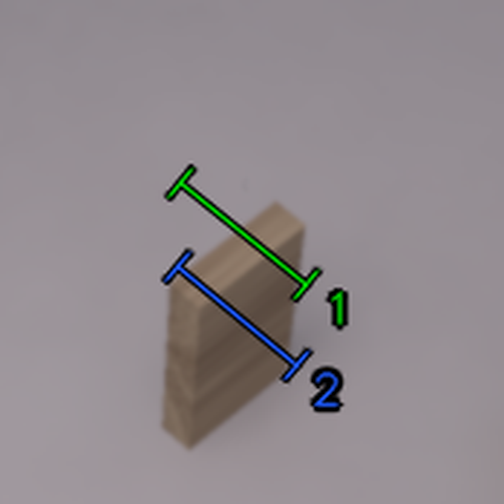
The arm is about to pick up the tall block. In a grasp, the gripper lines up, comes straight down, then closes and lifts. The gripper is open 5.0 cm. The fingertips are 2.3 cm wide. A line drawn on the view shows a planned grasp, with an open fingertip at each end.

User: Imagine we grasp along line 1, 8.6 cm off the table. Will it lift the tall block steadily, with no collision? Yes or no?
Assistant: No
